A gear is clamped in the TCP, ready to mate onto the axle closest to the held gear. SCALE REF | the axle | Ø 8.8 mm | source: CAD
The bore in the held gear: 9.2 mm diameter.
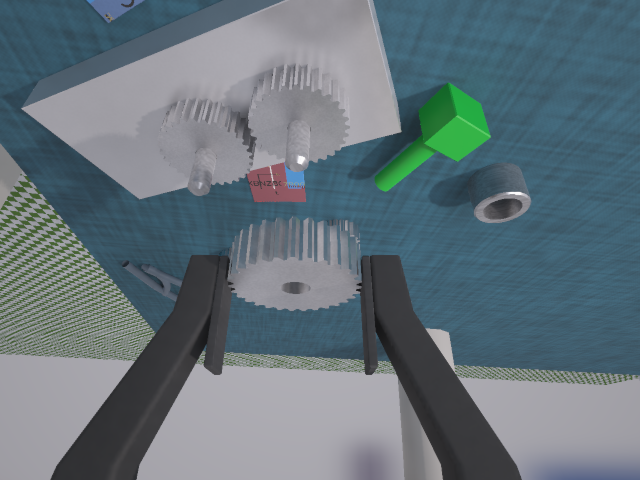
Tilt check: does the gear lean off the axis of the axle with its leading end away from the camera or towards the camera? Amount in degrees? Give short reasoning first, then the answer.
If it were straight, the gear would be seen about 61° from end-on
It's seen about 61° from end-on
Its rear end leans 61 - 61 = 0°
Answer: 0 degrees
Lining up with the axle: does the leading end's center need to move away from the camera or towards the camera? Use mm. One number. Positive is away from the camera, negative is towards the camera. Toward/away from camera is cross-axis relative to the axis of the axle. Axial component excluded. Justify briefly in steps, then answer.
Leading end at (296, 252), axle at (296, 167)
Gap along the axis ≈ 35.9 mm
Pushed straight on, it lands at (301, 166)
Its miss has a component of 1.1 px towards the camera
Scale that way ≈ 1.84 px/mm
Offset = 1.1 / 1.84 = 0.6 mm
Answer: 0.6
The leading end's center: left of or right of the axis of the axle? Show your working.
Leading end at (296, 252), axle at (296, 167)
Gap along the axis ≈ 35.9 mm
Pushed straight on, it lands at (301, 166)
Its miss has a component of 5.5 px right
Scale that way ≈ 2.72 px/mm
Offset = 5.5 / 2.72 = 2.0 mm
Answer: Right
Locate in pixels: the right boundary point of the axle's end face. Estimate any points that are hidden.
(303, 168)
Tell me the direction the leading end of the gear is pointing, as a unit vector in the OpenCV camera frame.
[0.00, -0.86, 0.51]
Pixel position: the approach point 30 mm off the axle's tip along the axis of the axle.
(291, 237)
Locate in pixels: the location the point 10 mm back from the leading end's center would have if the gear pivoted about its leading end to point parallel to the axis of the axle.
(295, 280)
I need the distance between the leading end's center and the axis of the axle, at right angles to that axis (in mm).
2.1
